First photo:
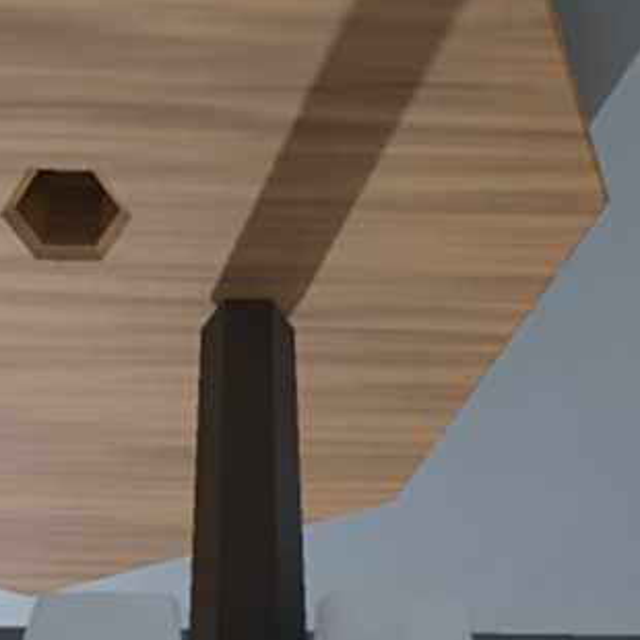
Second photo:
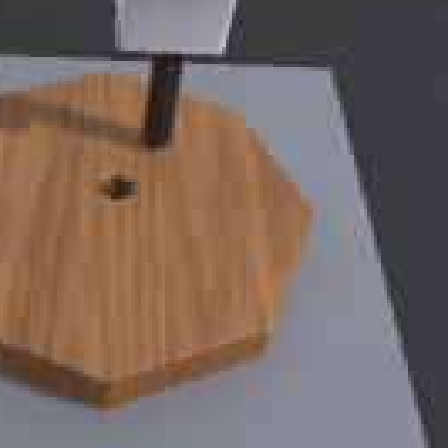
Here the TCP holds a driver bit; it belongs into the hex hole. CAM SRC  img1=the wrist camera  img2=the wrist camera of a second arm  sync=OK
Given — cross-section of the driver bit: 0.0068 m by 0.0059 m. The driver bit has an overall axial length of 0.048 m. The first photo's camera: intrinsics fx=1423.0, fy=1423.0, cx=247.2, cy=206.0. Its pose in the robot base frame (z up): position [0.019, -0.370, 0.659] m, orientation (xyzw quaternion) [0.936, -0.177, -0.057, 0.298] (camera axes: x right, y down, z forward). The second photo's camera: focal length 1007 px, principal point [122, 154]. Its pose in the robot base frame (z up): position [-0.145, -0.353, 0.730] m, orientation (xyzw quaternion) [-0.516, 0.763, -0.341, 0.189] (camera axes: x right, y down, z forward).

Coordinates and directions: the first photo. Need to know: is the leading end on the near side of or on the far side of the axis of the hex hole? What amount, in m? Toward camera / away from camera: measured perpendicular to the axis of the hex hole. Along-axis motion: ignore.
Far side, 0.0077 m
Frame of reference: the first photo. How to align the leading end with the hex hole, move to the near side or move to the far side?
Near side
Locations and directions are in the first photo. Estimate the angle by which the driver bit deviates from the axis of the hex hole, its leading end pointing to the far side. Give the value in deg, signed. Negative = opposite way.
-1
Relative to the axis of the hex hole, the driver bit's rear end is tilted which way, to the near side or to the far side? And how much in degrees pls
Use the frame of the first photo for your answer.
Far side, 1 deg
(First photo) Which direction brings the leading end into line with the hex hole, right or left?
Left
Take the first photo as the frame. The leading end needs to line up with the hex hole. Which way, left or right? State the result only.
Left
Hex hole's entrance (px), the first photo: [66, 214]
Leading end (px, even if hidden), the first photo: [247, 325]
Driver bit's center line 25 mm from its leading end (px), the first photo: [247, 611]
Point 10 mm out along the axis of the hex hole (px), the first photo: [49, 306]
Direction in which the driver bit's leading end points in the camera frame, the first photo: [0.00, -0.60, 0.80]
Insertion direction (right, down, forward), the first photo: [0.00, -0.58, 0.82]
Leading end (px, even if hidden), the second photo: [155, 140]
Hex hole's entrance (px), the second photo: [115, 185]
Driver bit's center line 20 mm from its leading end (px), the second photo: [166, 69]
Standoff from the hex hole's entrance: 0.0012 m
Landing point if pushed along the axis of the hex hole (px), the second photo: [155, 144]
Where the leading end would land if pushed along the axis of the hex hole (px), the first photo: [247, 315]
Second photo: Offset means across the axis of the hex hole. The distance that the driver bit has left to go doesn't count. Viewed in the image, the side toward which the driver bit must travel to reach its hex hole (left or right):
Left
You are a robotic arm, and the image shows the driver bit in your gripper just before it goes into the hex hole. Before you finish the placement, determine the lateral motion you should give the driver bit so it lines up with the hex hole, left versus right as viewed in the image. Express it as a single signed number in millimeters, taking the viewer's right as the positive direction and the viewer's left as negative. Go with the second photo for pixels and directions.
-7.5 mm
